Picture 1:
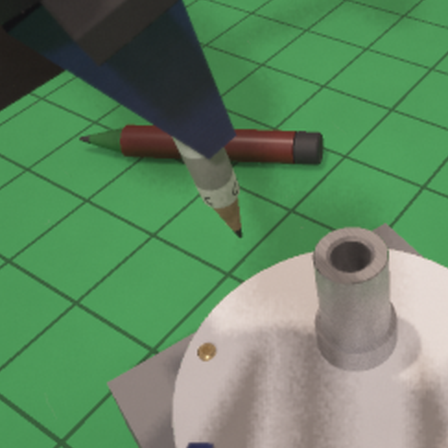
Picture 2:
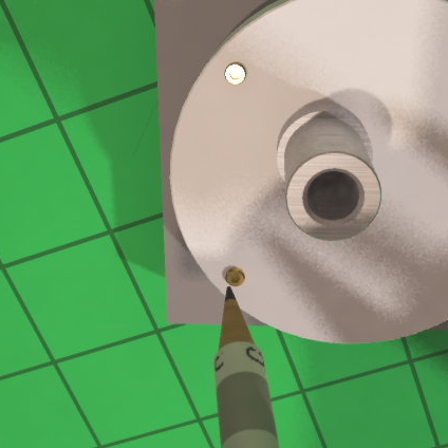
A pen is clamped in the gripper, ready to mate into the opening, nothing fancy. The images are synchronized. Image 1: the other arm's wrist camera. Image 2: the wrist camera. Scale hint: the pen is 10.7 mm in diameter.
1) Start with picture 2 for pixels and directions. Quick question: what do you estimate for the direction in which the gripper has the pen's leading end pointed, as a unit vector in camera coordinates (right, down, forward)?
[-0.13, -0.52, 0.85]
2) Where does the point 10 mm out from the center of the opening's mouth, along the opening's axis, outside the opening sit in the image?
[337, 213]
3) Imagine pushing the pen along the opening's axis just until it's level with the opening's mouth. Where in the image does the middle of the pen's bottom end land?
[229, 282]
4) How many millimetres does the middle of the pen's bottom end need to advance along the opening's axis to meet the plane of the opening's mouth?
2.6 mm
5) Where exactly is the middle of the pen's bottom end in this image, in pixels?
[228, 287]
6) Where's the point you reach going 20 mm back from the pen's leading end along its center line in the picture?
[236, 345]
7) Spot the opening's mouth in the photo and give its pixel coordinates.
[333, 197]
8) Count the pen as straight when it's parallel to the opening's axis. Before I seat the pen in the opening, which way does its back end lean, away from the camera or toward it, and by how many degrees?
Away from the camera, by 10.5 degrees.
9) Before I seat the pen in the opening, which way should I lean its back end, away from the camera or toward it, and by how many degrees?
Toward the camera, by 10.5 degrees.
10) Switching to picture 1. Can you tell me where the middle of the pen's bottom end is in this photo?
[240, 236]
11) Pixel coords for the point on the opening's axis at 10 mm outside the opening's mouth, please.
[348, 230]
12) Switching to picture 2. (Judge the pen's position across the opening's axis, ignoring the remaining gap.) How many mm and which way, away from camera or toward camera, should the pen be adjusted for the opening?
22.5 mm toward the camera.
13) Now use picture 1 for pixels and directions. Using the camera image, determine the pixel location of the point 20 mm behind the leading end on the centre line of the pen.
[224, 200]
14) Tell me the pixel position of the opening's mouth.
[350, 254]
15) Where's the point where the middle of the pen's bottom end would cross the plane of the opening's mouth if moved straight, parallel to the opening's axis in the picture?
[241, 242]
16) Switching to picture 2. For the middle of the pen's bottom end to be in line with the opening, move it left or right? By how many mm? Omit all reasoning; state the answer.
25.3 mm right
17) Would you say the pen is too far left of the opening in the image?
Yes
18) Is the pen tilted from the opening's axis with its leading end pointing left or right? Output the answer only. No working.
left
